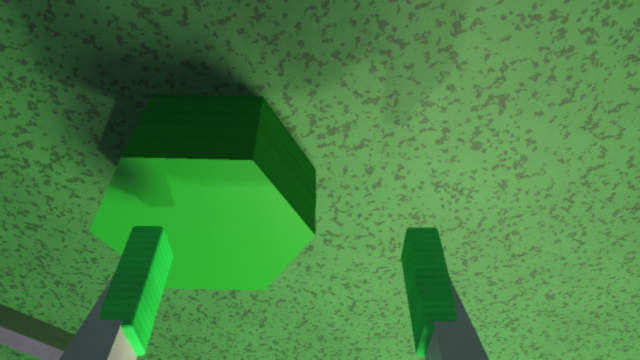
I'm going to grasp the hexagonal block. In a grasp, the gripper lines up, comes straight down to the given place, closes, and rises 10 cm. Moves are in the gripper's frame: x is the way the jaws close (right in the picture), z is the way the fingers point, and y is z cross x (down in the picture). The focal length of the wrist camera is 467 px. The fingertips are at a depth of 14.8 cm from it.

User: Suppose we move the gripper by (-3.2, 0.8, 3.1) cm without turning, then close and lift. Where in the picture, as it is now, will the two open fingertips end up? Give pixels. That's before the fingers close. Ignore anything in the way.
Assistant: (107, 191) and (303, 192)

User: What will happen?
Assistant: A finger hits the hexagonal block on the way in.

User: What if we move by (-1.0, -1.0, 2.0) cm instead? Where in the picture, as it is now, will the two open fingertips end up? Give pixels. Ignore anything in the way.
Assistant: (147, 176) and (370, 177)

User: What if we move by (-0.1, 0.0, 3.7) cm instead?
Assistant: (189, 164) and (387, 165)

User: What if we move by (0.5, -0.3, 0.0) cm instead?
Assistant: (181, 235) and (418, 236)
